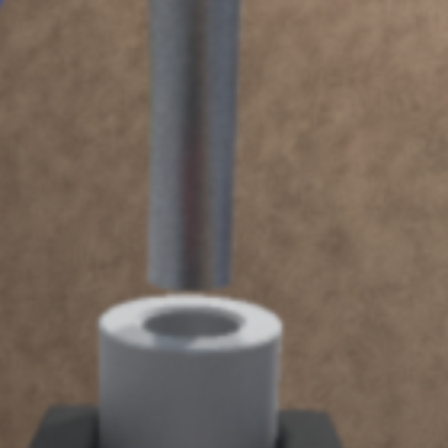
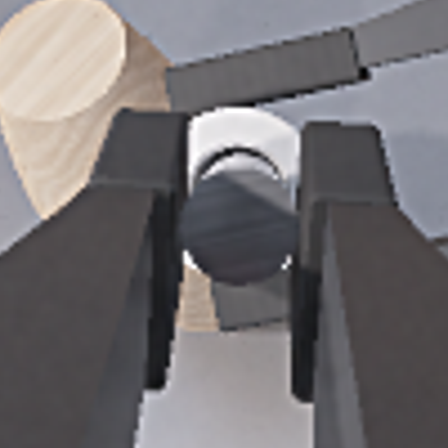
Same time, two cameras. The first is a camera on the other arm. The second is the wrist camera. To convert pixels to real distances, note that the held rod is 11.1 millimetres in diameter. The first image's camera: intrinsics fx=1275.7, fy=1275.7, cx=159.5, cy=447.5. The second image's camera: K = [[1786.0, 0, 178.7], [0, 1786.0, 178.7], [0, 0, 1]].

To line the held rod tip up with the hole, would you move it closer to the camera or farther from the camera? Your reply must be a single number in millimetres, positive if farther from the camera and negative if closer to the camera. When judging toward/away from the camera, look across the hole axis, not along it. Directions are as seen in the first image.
0.5

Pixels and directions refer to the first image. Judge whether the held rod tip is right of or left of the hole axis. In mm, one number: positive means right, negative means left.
-0.1

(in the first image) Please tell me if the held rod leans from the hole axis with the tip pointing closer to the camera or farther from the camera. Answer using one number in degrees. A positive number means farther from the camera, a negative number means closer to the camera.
0
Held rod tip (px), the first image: [190, 279]
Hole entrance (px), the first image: [190, 320]
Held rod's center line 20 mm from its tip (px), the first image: [193, 122]
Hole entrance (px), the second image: [238, 194]
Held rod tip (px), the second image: [241, 195]
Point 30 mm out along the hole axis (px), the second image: [237, 201]
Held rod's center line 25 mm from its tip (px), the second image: [241, 203]
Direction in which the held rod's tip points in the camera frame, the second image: [0.04, -0.03, 1.00]
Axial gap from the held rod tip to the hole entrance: 5.7 mm
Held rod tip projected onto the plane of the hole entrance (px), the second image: [241, 194]
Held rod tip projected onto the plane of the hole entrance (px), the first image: [189, 321]
